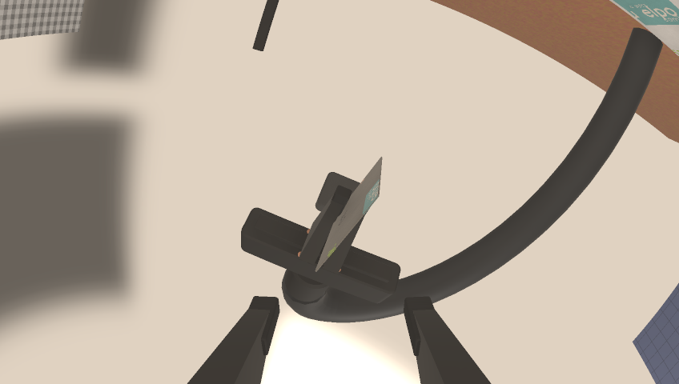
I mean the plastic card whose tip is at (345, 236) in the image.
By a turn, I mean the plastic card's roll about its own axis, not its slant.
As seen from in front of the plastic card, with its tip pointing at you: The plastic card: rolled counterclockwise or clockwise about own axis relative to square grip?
clockwise
